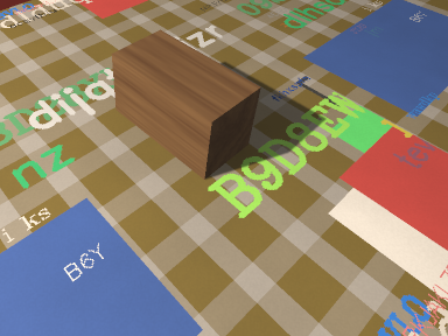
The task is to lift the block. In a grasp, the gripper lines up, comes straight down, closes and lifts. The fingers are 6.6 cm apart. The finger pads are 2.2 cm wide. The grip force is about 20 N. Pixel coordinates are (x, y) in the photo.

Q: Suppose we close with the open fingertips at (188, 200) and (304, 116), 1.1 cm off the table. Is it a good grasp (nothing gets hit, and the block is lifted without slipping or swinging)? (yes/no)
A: no
